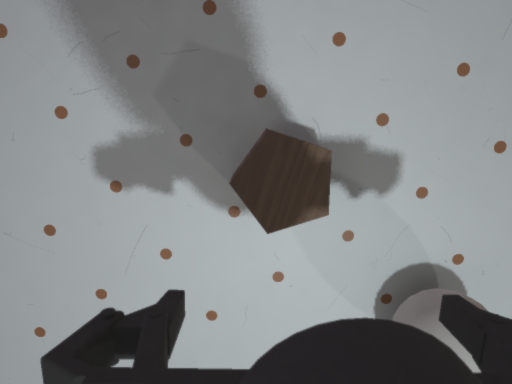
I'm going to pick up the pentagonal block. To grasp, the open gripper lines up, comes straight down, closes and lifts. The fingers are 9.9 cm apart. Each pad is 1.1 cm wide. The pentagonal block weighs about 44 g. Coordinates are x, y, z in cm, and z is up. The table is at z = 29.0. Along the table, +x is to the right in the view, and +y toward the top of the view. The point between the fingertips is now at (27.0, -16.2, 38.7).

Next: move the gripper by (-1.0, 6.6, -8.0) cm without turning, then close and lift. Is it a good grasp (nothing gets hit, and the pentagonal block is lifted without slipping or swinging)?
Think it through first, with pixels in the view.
Open fingertips: (190, 125) and (361, 129)
Their height above the table: 1.7 cm
Way in: clear.
The fingers overlap it by 1.5 cm from their tips.
They meet a corner or a slope.
That's too steep for friction to hold.
Answer: No
